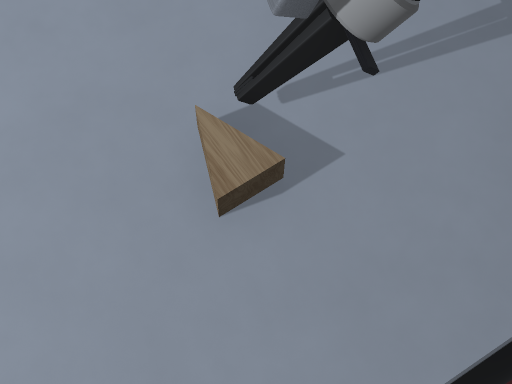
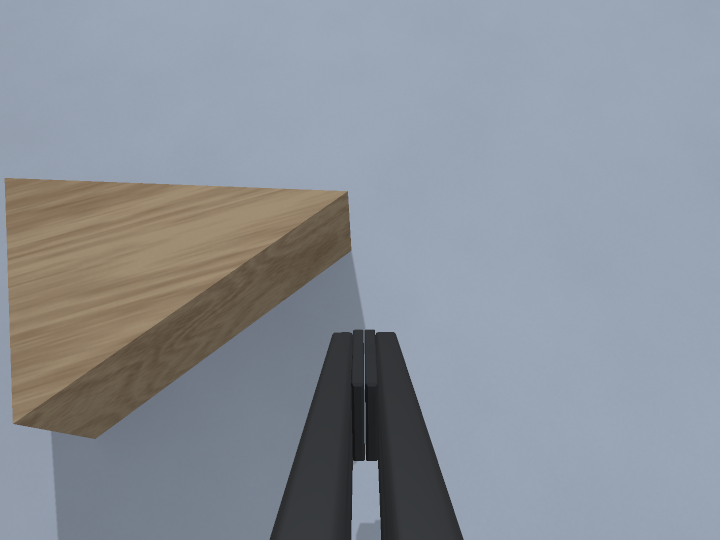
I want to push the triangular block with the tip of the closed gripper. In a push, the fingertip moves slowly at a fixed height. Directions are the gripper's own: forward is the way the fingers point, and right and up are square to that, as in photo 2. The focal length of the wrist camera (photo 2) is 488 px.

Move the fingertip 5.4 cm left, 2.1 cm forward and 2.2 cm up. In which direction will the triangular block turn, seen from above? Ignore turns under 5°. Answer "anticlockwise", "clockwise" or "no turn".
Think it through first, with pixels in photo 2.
The push goes from (364, 363) to (151, 246).
In photo 2, it goes mostly left.
The center of mass is at (155, 280). Projected to the push's height, it's at (146, 271).
The push's line passes above the center of mass.
Pushing left, above the center of mass, turns it counterclockwise.
Answer: anticlockwise

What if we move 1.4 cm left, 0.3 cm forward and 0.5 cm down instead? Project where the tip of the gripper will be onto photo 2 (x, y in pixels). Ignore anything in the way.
(305, 373)

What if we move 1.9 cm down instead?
(365, 432)
